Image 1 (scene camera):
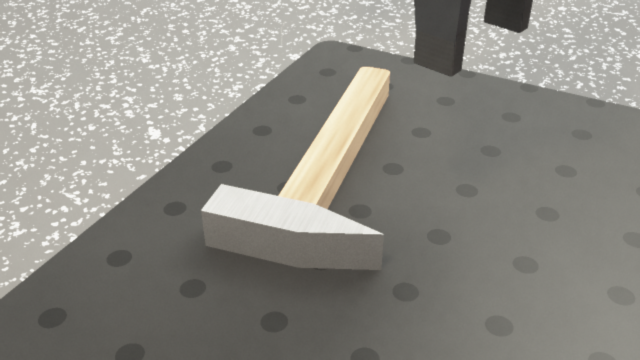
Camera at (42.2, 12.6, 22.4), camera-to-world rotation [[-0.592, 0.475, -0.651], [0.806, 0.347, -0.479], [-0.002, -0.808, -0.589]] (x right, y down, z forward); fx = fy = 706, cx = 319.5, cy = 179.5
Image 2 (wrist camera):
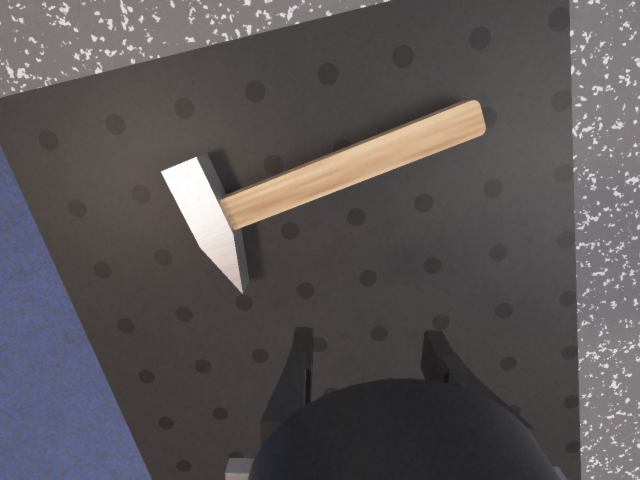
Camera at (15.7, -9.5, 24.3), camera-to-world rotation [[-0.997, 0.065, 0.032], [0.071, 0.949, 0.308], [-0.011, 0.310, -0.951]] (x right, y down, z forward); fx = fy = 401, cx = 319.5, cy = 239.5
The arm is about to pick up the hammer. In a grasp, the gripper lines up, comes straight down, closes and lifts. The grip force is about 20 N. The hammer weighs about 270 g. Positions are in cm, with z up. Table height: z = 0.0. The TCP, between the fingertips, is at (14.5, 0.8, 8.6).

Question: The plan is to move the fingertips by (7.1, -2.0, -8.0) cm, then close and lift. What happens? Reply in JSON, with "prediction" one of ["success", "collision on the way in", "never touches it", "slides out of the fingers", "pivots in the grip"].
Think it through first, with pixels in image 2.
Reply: Open fingertips: (202, 254) and (280, 256)
Their height above the table: 0.5 cm
Way in: clear.
The fingers overlap it by 1.6 cm from their tips.
Width at the pads: 2.1 cm
Once gripped, the pads press on it about 15° from head-on.
Weight: about 270 g
Center of mass: (225, 210), 3.0 cm horizontally from the middle of where it's gripped
The pads can hold that.
Answer: {"prediction": "success"}

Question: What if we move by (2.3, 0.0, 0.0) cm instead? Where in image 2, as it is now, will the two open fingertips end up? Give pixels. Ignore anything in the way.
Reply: (263, 349) and (371, 352)

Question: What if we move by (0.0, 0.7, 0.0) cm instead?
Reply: (314, 360) and (422, 363)

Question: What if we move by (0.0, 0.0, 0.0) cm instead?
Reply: (314, 346) and (422, 349)

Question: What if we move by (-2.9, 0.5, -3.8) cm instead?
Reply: (369, 312) and (460, 314)
